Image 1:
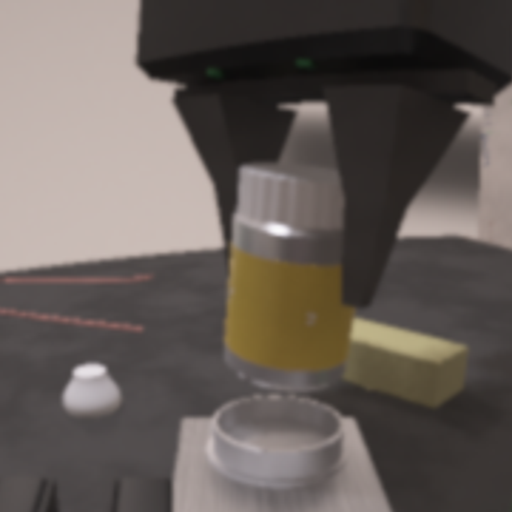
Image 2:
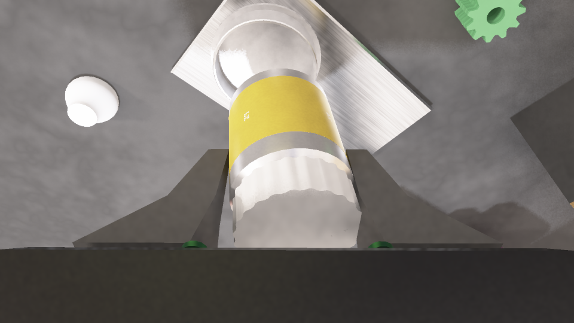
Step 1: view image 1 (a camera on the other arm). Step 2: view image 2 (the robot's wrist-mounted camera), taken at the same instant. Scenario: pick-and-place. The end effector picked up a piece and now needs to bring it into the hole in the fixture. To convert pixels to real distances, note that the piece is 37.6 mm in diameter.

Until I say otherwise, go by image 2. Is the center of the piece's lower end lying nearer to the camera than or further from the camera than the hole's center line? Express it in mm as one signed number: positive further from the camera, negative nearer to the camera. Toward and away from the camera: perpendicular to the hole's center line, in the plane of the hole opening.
4

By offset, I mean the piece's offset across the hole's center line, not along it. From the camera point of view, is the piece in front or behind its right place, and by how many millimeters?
Behind, 4 mm

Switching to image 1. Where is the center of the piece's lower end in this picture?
[284, 365]

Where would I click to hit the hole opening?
[278, 421]

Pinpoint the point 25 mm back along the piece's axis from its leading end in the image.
[293, 288]

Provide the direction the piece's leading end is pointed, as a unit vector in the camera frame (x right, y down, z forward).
[-0.03, 0.88, 0.47]

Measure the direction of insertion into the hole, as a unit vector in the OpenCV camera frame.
[0.03, 0.92, 0.39]

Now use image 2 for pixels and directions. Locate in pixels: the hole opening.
[265, 71]

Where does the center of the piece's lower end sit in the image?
[278, 110]

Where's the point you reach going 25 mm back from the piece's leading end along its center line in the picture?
[285, 152]

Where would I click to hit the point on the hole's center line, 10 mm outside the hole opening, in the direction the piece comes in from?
[263, 83]

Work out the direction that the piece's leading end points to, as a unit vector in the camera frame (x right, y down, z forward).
[-0.11, -0.67, 0.74]

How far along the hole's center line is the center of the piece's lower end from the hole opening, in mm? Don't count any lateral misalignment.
22 mm

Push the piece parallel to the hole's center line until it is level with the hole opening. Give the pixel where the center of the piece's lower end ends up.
[279, 79]

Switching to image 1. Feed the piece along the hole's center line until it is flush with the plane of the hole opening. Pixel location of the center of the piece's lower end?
[282, 430]
